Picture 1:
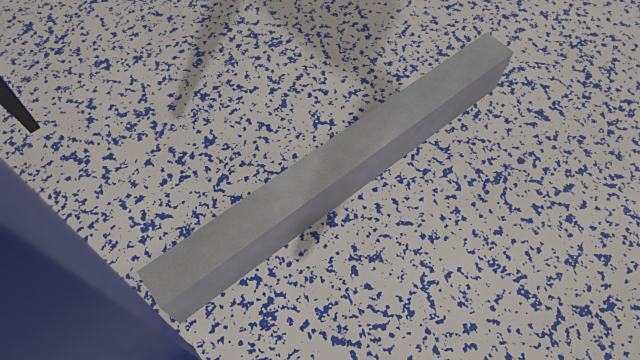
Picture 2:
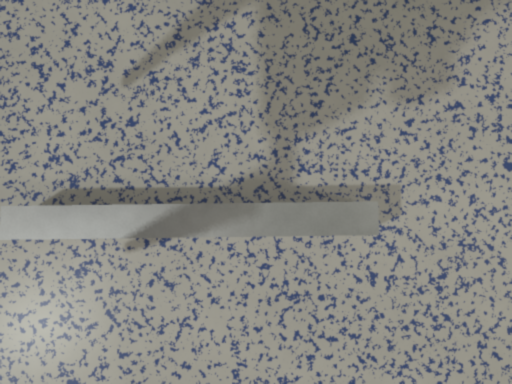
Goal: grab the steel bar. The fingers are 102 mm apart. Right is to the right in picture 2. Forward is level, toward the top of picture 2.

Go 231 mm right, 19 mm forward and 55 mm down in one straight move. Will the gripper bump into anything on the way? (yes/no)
no
